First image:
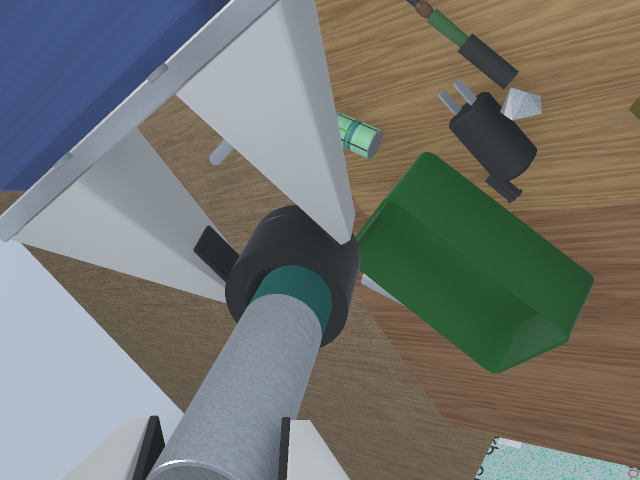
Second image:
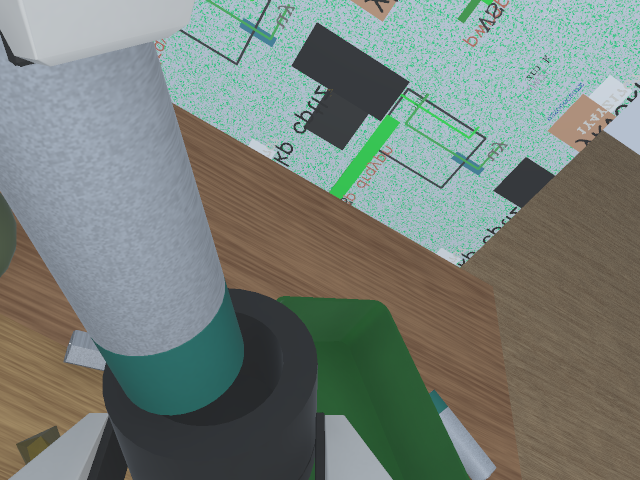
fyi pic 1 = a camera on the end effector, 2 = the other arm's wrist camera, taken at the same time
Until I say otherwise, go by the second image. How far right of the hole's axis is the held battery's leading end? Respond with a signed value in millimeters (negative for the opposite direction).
-4.0
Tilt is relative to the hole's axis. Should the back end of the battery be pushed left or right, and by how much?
Right, 7°
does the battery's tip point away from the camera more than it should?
yes
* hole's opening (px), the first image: (285, 303)
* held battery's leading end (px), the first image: (295, 298)
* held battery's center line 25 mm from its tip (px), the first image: (269, 356)
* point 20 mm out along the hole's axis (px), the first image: (263, 357)
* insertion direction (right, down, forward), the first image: [0.19, -0.50, 0.84]
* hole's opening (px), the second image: (212, 363)
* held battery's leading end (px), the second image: (183, 359)
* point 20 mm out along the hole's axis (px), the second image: (196, 264)
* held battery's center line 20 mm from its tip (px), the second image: (143, 270)
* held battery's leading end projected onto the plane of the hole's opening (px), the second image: (184, 364)
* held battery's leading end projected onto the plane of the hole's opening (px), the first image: (296, 295)
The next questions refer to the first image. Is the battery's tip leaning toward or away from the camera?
It's leaning away from the camera.
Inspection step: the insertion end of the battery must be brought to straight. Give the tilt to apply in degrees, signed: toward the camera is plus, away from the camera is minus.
8°
